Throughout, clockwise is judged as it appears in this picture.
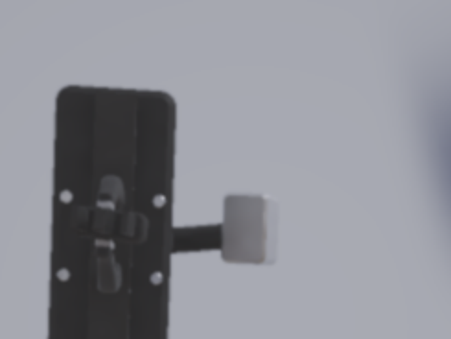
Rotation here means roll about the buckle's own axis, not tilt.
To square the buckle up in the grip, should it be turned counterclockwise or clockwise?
Counterclockwise
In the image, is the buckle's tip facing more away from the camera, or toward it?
Toward
